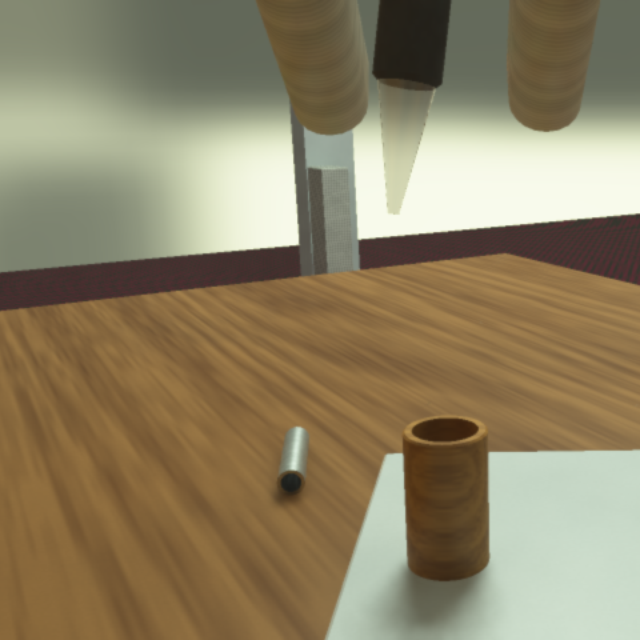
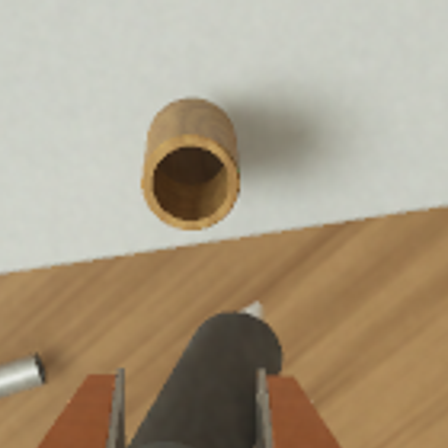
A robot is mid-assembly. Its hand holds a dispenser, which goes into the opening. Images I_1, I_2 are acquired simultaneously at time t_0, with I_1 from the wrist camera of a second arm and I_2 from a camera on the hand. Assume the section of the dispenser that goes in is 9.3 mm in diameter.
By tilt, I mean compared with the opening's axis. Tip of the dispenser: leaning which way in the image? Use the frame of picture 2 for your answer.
Right
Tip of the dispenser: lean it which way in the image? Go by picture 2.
Left
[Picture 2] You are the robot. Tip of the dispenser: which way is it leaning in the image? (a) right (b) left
a
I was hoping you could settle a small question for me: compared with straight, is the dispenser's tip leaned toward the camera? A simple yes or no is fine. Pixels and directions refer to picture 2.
No
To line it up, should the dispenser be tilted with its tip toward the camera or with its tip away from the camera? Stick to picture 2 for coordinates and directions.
Tilt it 6° with its tip toward the camera.
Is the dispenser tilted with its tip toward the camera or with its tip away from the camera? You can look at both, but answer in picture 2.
It's tilted 6° with its tip away from the camera.
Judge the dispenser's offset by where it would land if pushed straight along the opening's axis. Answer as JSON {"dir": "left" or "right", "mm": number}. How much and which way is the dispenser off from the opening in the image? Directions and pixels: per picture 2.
{"dir": "right", "mm": 8.8}
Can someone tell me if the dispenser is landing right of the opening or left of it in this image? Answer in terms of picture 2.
It's landing right of it.
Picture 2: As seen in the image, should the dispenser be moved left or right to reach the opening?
Left
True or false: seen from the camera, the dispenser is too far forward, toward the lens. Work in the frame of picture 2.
False
